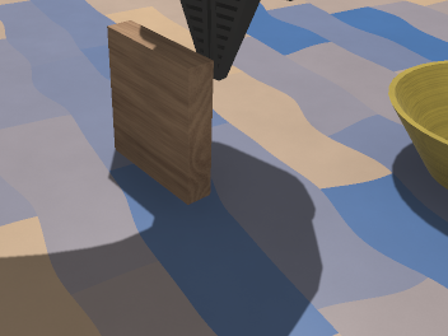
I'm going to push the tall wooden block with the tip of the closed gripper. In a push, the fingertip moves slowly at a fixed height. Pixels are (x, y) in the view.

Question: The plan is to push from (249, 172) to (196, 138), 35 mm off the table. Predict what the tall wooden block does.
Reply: It slides along with almost no turn.
